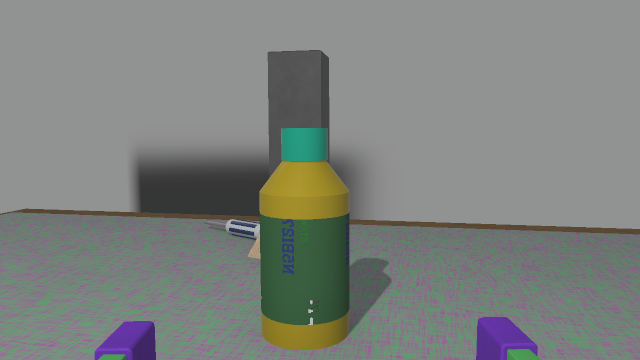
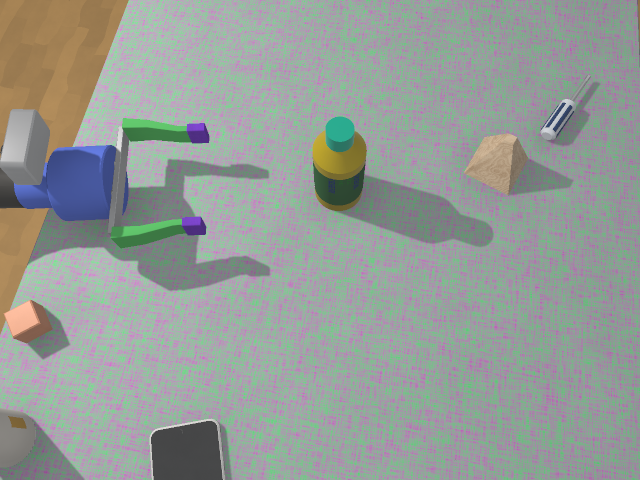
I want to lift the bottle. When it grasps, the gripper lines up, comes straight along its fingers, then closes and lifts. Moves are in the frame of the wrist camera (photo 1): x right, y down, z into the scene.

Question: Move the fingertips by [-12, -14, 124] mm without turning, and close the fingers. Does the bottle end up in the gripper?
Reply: No
